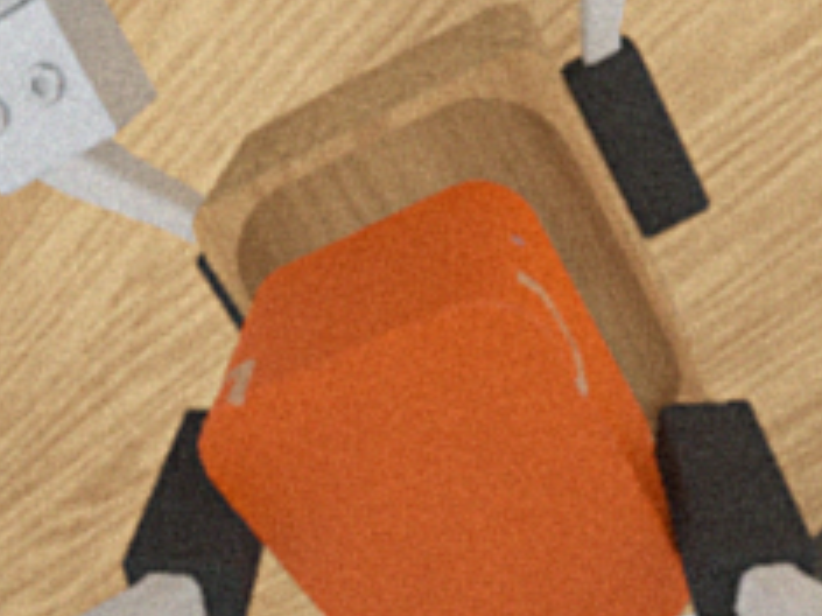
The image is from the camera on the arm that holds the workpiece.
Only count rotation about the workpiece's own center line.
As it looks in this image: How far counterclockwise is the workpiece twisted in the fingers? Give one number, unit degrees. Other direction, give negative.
27

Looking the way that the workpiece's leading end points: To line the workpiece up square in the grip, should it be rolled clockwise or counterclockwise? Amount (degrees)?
27° clockwise

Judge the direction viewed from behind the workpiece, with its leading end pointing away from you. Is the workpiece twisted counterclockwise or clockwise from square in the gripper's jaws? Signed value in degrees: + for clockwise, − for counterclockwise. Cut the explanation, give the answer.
-27
